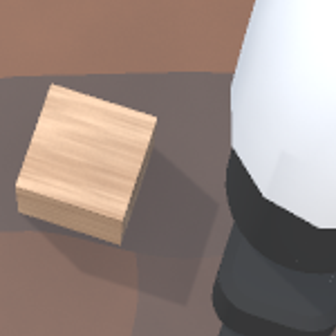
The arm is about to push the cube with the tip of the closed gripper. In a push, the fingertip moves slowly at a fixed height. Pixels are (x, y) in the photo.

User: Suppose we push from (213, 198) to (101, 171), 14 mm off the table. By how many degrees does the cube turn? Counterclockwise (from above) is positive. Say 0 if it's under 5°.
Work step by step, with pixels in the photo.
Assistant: In the photo, it goes mostly left.
The center of mass is at (86, 165).
The push's line passes through the center of mass.
Pushing left, through the center of mass, slides it with almost no turn.
Answer: 0
